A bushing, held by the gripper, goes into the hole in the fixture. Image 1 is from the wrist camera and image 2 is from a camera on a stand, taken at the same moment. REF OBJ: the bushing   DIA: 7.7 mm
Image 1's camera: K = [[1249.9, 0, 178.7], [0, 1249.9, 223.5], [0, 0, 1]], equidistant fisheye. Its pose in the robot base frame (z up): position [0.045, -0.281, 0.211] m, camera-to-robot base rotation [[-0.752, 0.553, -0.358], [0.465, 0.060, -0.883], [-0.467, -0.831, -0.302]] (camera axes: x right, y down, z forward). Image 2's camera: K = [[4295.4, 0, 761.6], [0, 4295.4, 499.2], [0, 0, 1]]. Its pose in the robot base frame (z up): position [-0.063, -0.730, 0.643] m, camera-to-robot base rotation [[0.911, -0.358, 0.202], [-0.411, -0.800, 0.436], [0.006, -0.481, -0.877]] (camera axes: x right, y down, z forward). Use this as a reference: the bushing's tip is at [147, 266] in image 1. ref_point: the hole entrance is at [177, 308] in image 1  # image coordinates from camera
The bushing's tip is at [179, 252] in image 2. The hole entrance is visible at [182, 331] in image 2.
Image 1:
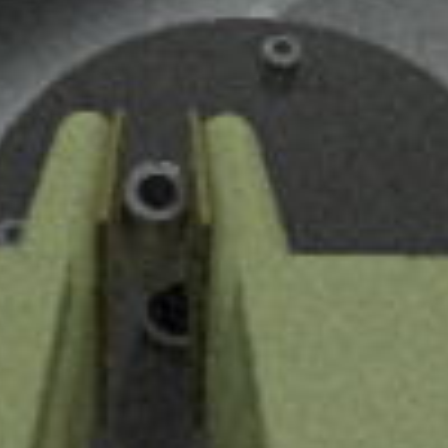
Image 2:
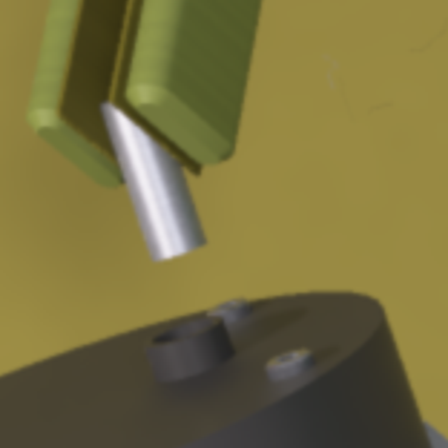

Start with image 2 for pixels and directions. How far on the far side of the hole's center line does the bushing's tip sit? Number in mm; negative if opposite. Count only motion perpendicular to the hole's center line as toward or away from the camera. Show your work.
Image 2: tip at [179, 252], hole at [182, 331]
Image 1: tip at [147, 266], hole at [177, 308]
Let g be the gap along the axis, d the offset away from image 2's camera, and s the offset to the right in image 2
s ≈ 3.2 mm
In image 2 it looks 10.0 mm out along the axis: 0.98 g + 0.19 d = 10.0
In image 1 it looks 5.0 mm out along the axis: 0.46 g - 0.69 d - 0.56 s = 5.0
Solving: g = 10.7 mm, d = -2.7 mm
=> -2.7

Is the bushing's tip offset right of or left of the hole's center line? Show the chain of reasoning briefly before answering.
Tip at [179, 252], hole at [182, 331]
Gap along the axis ≈ 10.7 mm
Pushed straight in, it lands at [207, 326]
Its miss has a component of 24.2 px right
Scale that way ≈ 7.55 px/mm
Offset = 24.2 / 7.55 = 3.2 mm
=> right

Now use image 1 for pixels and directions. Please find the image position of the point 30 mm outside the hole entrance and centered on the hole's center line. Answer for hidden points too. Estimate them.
[185, 188]

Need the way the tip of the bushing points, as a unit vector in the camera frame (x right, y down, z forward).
[-0.07, 0.42, 0.90]

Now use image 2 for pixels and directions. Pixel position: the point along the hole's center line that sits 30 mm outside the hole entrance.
[106, 120]

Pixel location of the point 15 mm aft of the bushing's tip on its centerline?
[143, 143]

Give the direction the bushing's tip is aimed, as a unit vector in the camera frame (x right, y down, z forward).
[0.30, 0.94, 0.16]

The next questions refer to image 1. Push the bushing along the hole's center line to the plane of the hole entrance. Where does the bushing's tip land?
[146, 305]

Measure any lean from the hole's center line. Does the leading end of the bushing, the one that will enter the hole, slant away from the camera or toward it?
away

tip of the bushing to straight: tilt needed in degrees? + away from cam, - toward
-6°
